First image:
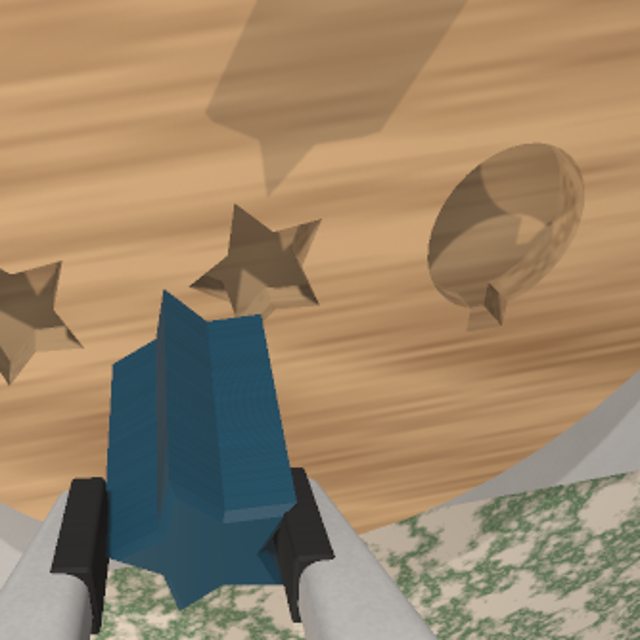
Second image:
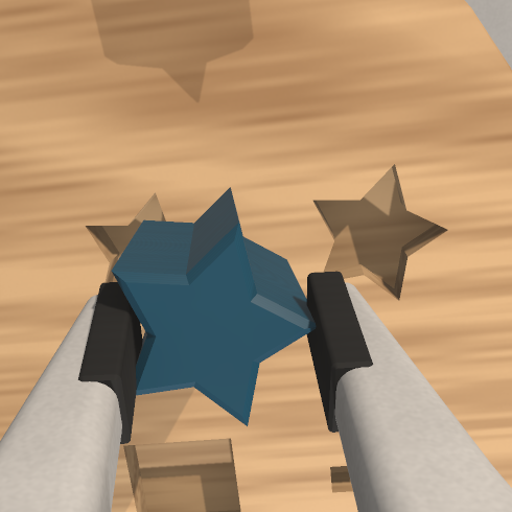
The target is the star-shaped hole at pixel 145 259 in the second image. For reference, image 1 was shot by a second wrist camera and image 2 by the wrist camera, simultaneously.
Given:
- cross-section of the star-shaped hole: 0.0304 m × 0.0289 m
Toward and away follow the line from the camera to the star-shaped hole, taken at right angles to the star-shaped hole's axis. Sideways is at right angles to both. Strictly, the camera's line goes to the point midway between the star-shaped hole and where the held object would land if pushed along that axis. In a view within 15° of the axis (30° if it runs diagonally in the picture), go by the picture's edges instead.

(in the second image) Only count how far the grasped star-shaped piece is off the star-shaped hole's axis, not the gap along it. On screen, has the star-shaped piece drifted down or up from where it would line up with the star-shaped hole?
Up

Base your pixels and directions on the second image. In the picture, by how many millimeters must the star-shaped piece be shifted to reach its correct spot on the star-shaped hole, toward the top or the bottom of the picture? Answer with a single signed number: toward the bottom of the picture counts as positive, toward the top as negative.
+5.2 mm

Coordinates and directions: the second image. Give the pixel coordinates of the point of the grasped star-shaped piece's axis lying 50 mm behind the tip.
(208, 331)

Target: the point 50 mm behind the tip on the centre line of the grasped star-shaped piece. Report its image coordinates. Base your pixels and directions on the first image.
(207, 550)

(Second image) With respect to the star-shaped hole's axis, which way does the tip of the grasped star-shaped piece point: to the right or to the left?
left

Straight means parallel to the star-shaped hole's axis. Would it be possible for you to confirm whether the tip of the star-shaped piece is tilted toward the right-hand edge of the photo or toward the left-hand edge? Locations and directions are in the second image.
It is tilted toward the left-hand edge.

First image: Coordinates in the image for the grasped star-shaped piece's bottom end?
(193, 357)

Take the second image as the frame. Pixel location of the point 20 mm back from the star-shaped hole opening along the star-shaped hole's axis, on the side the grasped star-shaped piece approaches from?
(126, 282)

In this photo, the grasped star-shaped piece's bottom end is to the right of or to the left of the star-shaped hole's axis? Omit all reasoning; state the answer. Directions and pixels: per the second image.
right

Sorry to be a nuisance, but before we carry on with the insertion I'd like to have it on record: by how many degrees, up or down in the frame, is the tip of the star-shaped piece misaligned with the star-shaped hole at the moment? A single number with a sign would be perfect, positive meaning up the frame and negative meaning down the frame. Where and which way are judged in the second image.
-3°

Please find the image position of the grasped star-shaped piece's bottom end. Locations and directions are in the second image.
(210, 261)

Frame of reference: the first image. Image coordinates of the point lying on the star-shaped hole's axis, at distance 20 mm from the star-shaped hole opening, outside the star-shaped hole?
(284, 320)

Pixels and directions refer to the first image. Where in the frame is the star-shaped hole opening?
(261, 274)

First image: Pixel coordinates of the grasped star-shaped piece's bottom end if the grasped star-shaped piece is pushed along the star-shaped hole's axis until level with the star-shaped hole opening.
(177, 303)

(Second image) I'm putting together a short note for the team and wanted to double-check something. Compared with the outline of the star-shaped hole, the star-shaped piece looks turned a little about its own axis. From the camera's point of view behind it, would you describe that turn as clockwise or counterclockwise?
Clockwise

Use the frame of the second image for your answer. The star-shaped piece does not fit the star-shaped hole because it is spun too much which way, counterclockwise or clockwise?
clockwise

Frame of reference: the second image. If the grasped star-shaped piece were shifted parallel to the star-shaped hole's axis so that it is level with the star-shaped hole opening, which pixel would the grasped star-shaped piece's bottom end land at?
(221, 238)

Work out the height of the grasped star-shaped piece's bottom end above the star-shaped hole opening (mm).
22.1 mm
